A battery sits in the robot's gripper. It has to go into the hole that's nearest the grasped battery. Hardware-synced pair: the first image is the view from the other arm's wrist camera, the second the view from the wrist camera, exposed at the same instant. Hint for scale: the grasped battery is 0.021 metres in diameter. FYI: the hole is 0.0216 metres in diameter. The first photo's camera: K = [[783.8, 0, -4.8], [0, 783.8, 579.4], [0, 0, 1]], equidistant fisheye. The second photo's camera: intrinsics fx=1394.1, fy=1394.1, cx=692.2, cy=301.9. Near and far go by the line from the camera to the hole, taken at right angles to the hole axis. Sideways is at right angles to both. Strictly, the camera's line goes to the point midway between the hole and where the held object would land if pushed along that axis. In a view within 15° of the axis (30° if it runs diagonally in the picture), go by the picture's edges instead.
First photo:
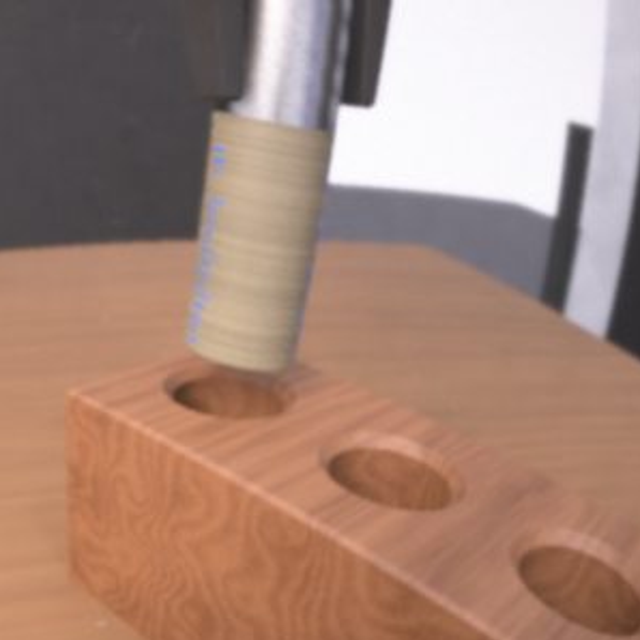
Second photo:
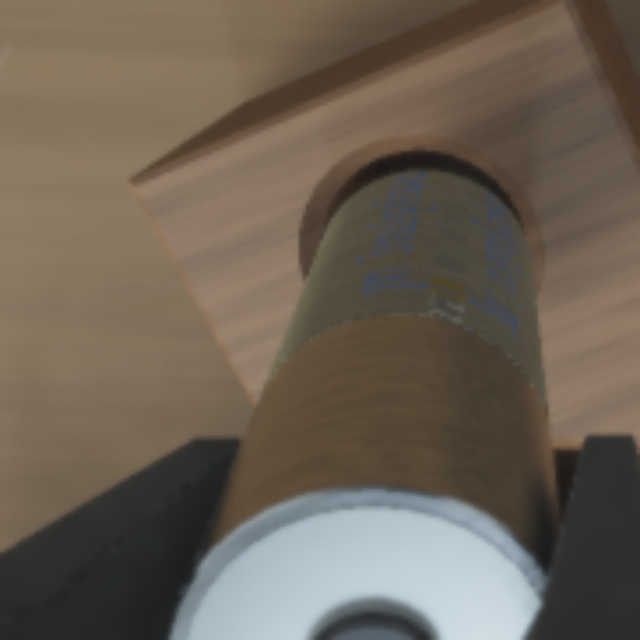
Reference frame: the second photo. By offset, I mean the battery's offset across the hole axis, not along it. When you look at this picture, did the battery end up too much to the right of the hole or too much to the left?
right
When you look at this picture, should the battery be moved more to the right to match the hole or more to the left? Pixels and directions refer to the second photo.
left
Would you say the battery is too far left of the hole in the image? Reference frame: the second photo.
No
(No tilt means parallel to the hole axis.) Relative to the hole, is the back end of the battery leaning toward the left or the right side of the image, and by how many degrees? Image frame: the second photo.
Toward the right side, 5 degrees
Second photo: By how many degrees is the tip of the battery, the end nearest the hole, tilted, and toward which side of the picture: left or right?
5° to the left
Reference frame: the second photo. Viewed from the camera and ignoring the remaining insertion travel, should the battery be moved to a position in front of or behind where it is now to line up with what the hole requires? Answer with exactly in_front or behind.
behind
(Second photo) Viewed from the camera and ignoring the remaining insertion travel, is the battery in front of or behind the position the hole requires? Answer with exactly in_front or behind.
in_front
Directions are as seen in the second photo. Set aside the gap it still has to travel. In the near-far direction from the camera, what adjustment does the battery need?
Move it farther from the camera.
